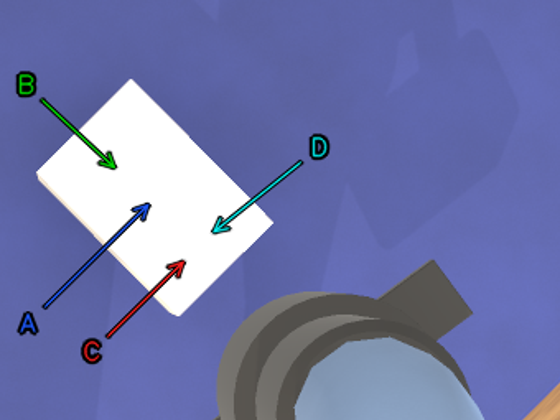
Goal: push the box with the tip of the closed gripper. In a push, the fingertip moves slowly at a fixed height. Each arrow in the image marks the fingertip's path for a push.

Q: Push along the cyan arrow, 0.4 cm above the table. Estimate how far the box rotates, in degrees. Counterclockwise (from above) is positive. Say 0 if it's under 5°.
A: -31
